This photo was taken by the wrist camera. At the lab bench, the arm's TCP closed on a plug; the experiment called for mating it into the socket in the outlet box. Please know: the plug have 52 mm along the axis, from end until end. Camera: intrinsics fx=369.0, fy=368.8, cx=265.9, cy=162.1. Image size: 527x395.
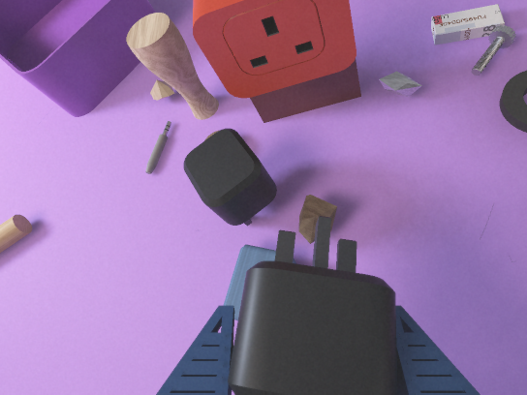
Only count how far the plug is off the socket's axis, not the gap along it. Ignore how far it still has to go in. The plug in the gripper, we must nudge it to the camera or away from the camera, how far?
To the camera, 9.7 mm.
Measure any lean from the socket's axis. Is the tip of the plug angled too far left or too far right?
Too far right
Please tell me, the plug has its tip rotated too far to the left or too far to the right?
Too far to the right.
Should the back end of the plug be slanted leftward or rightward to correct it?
It should be slanted rightward.
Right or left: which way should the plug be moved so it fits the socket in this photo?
left
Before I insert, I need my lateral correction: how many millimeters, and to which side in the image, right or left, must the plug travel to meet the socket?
5.4 mm, left
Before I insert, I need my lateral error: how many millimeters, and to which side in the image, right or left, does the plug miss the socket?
5.4 mm, right
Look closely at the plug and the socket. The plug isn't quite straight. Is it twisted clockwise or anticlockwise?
clockwise
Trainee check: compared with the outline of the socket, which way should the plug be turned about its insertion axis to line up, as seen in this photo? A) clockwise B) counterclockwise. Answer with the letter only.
B
